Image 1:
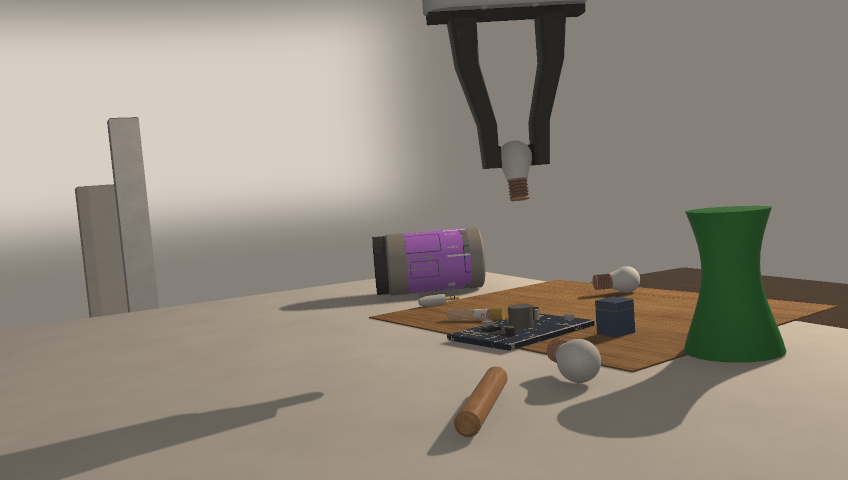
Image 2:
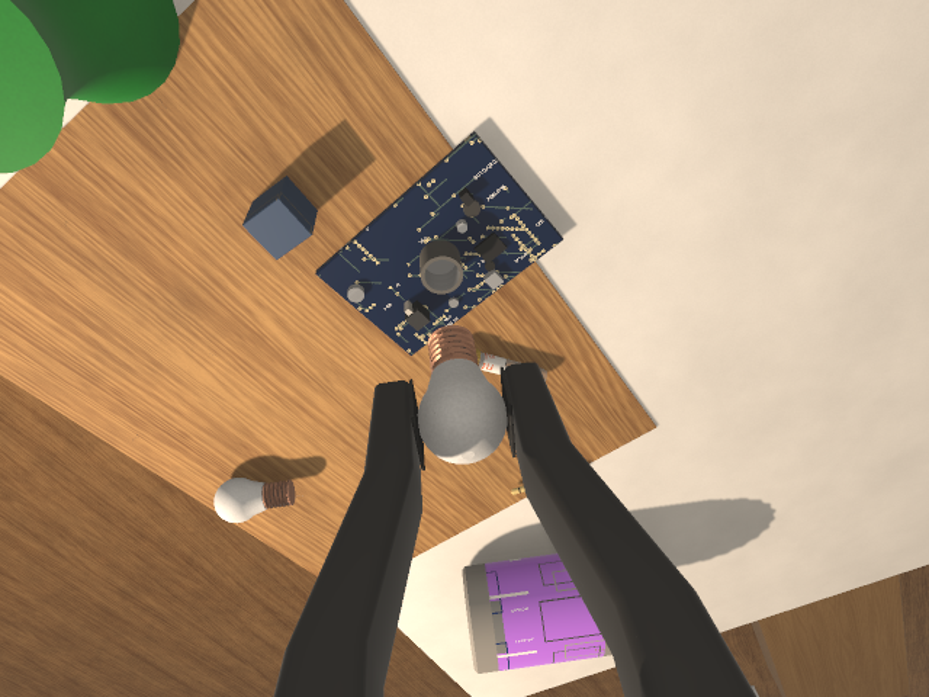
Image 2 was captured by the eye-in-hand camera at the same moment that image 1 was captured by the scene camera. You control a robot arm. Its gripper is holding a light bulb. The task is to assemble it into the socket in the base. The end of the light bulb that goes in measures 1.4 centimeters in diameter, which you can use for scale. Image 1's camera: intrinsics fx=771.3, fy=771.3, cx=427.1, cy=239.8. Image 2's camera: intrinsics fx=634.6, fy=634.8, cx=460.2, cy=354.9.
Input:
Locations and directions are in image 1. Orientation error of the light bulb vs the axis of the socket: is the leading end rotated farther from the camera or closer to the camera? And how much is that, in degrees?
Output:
10° closer
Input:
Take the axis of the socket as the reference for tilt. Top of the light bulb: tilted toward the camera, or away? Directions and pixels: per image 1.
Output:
Away
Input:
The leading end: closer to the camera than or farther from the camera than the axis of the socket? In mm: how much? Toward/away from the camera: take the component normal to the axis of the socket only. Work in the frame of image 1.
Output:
20 mm closer
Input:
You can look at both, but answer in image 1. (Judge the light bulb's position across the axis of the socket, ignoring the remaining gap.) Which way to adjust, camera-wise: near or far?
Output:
Far.
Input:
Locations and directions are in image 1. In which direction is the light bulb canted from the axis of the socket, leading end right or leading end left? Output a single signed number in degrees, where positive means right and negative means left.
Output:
3
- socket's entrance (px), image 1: [520, 306]
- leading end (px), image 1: [519, 199]
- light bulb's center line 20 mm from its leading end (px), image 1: [516, 170]
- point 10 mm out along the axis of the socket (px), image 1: [519, 292]
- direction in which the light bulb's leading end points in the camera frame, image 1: [0.10, 0.99, -0.09]
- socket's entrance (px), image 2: [442, 275]
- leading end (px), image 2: [450, 340]
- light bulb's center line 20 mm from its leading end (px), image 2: [458, 392]
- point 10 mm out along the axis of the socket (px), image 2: [443, 287]
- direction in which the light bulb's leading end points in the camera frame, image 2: [-0.12, -0.72, 0.69]
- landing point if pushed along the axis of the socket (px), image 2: [435, 228]
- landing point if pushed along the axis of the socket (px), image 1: [527, 311]
